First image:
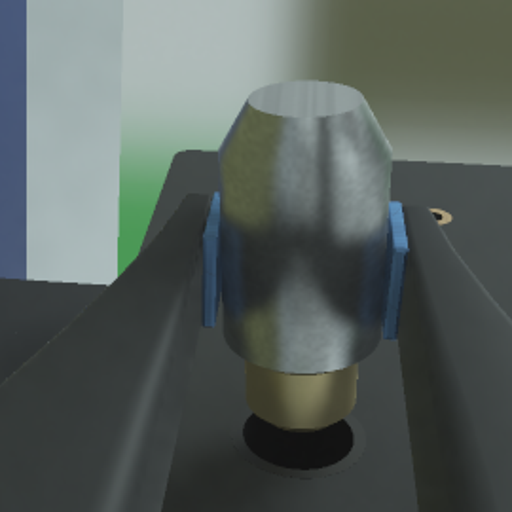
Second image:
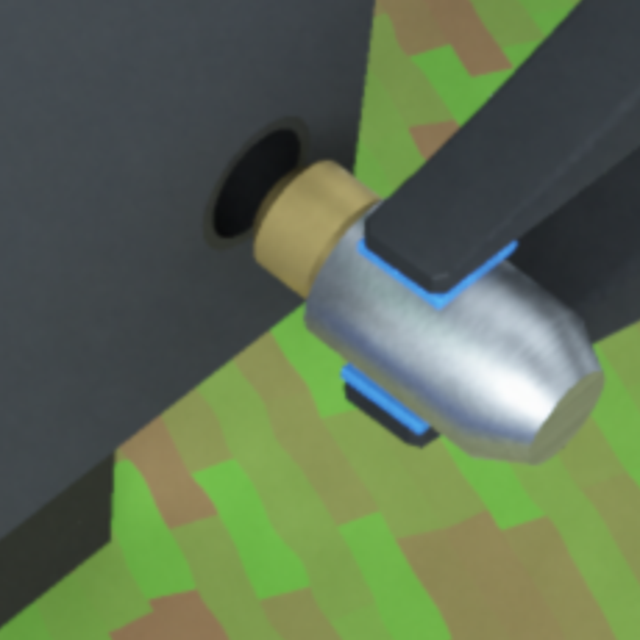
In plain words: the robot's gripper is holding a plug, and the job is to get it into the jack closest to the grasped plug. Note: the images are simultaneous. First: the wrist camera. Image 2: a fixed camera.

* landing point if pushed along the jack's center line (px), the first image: [298, 434]
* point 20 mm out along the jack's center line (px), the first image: [306, 322]
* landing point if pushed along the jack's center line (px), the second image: [256, 183]
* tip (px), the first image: [300, 408]
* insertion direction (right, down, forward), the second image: [-0.72, -0.57, 0.40]
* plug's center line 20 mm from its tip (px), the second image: [397, 289]
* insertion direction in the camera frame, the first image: [0.00, 0.88, 0.48]
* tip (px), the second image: [283, 202]
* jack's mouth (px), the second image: [256, 183]
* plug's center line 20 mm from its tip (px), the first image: [302, 293]
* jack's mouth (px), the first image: [298, 434]
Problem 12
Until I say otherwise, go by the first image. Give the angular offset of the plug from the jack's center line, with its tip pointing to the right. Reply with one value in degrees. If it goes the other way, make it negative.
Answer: 3
